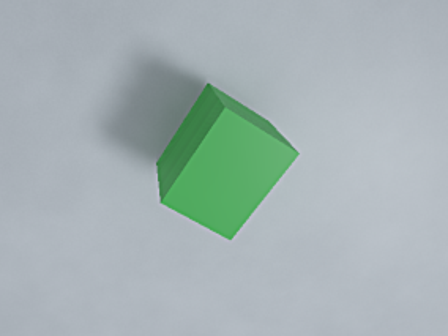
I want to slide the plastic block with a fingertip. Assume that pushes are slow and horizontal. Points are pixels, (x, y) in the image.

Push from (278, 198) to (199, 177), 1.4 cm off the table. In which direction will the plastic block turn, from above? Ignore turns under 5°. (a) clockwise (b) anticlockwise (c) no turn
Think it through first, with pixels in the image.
In the image, it goes mostly left.
The center of mass is at (218, 158). Projected to the push's height, it's at (216, 153).
The push's line passes below the center of mass.
Pushing left, below the center of mass, turns it clockwise.
Answer: a
